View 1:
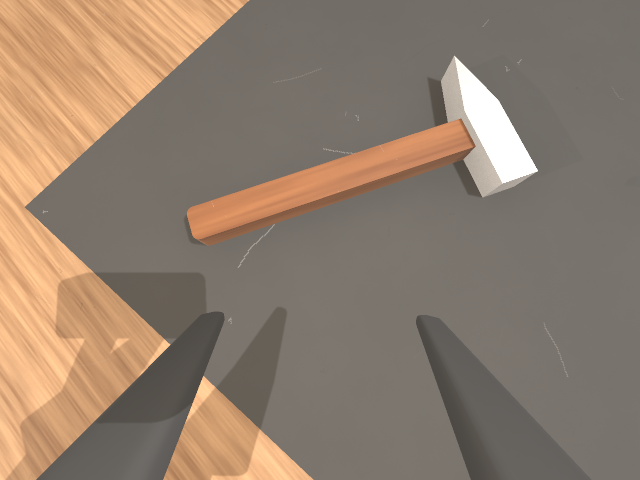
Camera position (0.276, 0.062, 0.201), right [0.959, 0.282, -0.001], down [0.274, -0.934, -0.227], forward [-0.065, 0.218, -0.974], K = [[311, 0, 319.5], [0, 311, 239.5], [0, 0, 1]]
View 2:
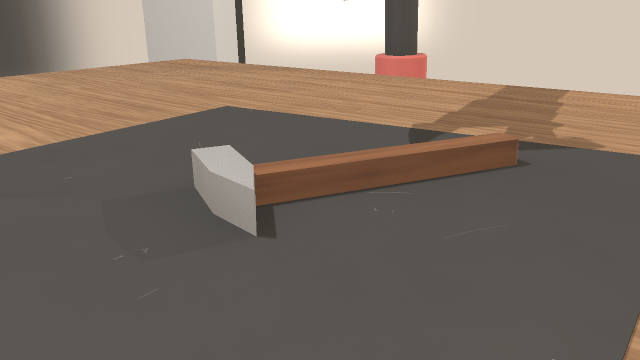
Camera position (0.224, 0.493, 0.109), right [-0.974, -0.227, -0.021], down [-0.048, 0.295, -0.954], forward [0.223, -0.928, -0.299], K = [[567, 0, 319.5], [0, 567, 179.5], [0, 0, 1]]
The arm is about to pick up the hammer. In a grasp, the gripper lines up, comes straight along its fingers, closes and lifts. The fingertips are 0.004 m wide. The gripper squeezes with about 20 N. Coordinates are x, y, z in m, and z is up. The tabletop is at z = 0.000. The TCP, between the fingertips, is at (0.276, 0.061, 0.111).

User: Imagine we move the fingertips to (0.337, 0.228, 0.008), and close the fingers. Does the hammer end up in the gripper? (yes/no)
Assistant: yes
